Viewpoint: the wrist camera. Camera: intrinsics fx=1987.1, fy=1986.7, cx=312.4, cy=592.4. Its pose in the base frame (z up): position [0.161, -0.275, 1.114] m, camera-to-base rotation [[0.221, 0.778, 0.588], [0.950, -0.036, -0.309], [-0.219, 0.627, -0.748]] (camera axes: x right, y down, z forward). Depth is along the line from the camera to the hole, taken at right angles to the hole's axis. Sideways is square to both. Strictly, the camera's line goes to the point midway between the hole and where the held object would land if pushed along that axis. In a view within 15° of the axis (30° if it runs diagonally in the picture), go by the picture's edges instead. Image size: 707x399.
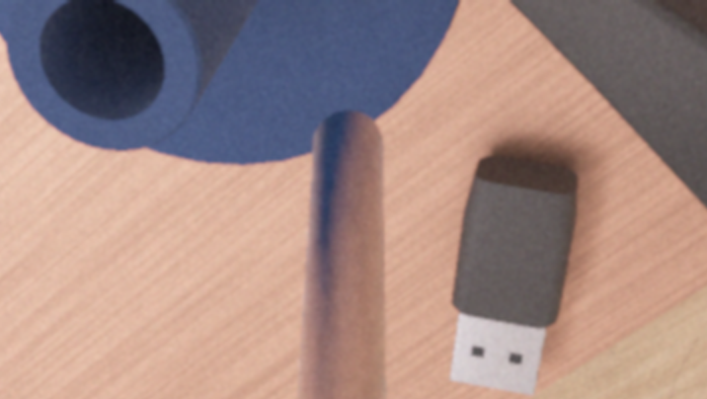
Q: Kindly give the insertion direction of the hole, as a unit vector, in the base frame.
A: [0.00, 0.00, -1.00]

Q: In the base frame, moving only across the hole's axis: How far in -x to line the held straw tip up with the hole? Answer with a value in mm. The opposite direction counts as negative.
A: 10.2

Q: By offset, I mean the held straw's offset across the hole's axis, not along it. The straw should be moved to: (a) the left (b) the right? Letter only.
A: a

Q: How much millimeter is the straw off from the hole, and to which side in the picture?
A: 23.0 mm to the right

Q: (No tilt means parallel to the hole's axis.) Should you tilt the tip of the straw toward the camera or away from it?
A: toward

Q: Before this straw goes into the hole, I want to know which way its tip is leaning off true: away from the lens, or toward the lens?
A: Away from the lens

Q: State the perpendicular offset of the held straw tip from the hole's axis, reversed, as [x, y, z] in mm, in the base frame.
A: [-10.2, -21.6, 0.0]

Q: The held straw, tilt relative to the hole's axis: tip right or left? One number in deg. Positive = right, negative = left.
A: -7.3

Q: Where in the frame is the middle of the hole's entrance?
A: x=101, y=59

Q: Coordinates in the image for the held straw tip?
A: x=348, y=144

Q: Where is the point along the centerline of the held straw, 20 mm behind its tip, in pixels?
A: x=345, y=237

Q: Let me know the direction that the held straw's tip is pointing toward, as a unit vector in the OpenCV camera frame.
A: [0.02, -0.57, 0.82]

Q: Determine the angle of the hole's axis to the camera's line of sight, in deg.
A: 30.9

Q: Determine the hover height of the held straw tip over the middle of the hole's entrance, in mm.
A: 1.5

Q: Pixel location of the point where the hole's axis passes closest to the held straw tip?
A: x=96, y=66

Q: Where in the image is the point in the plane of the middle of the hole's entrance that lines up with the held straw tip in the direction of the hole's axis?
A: x=351, y=136
